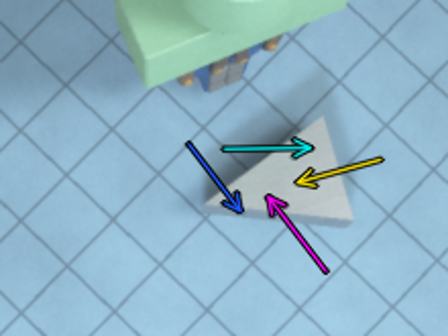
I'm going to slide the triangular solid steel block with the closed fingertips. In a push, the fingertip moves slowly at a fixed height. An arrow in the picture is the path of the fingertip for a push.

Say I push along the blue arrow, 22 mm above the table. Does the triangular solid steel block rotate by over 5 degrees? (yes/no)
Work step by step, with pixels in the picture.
The push goes from (188, 143) to (240, 210).
In the picture, it goes mostly down.
The center of mass is at (291, 184).
The push's line passes left of the center of mass.
Pushing down, left of the center of mass, turns it counterclockwise.
Answer: yes
